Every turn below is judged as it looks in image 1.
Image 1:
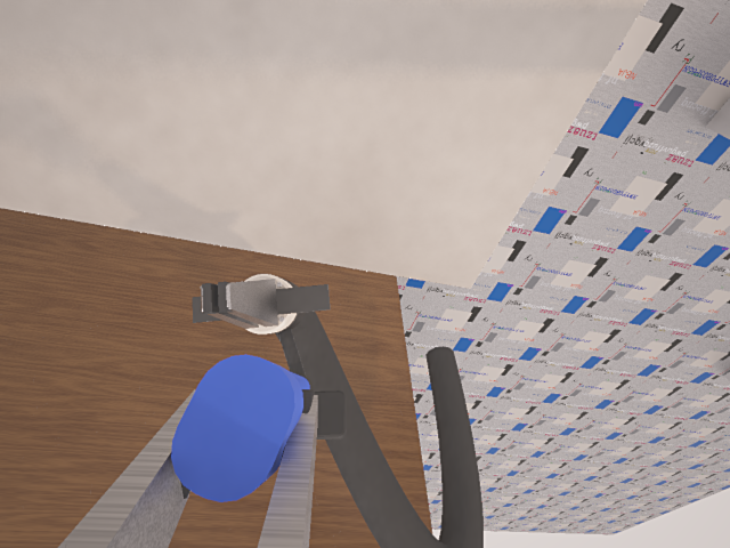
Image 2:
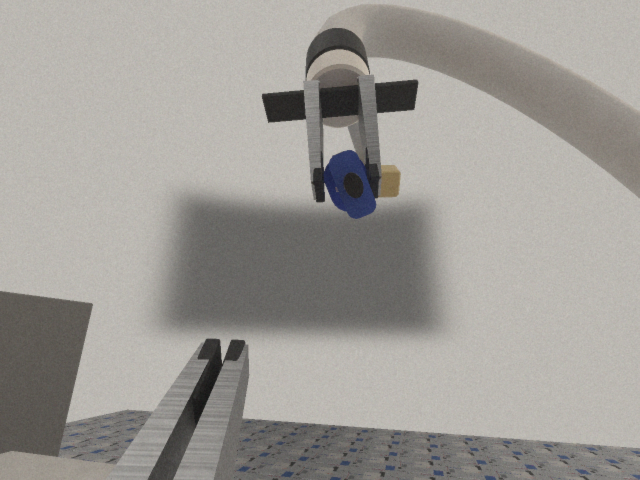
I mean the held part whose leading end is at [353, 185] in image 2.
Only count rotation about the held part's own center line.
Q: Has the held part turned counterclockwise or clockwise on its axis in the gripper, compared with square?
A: clockwise
